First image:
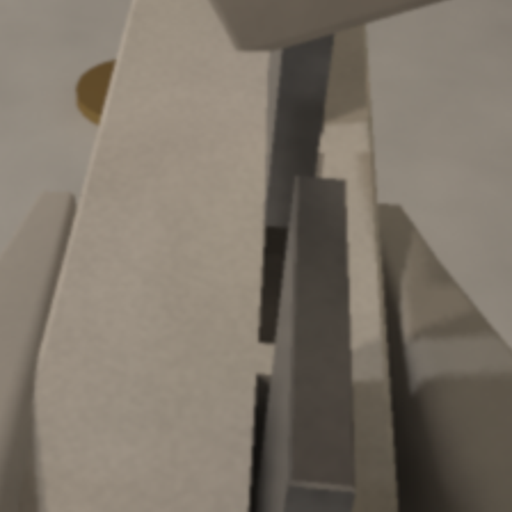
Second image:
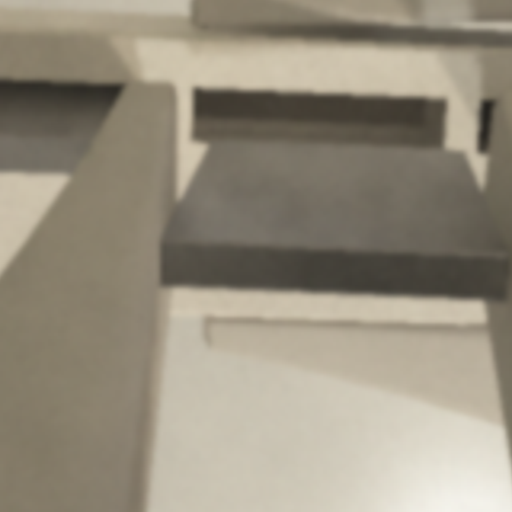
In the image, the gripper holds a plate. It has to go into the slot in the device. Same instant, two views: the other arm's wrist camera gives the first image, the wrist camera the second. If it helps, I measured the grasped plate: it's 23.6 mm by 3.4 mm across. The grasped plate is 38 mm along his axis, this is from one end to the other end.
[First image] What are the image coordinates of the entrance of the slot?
[294, 238]
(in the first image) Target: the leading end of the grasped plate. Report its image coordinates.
[285, 144]
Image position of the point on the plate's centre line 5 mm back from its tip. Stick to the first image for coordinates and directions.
[291, 93]
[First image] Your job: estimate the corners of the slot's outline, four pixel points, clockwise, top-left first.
[269, 149], [324, 153], [326, 348], [257, 342]
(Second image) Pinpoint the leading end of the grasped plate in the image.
[336, 162]
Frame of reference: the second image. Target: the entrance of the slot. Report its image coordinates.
[319, 120]
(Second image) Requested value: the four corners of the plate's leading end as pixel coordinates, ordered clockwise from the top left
[211, 139], [464, 149], [462, 185], [210, 174]
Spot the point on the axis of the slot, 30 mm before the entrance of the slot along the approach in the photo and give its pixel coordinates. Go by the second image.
[346, 185]
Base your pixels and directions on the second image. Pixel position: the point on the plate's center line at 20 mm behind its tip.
[334, 211]
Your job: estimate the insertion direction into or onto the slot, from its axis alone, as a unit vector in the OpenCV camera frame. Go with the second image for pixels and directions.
[-0.06, -0.12, 0.99]
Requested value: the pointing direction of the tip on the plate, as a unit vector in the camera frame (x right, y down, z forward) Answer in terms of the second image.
[0.04, -0.11, 0.99]
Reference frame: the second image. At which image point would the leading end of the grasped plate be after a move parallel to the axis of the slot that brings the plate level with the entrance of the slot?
[326, 138]
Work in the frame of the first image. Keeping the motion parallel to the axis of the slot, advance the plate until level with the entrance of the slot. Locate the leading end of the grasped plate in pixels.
[274, 243]
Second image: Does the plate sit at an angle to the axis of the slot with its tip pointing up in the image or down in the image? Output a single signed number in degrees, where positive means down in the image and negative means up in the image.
0.6
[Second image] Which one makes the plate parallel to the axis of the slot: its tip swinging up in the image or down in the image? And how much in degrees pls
0.6° up
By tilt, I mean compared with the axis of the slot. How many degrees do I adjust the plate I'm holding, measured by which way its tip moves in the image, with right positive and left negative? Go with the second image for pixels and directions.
-5.3°
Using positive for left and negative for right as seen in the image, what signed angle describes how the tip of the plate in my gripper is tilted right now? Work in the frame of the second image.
-5.3°
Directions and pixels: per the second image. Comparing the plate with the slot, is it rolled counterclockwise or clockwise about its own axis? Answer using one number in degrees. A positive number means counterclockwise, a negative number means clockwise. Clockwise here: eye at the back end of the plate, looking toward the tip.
1.0
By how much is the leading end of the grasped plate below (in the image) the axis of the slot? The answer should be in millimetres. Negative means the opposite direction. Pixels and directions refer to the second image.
1.9
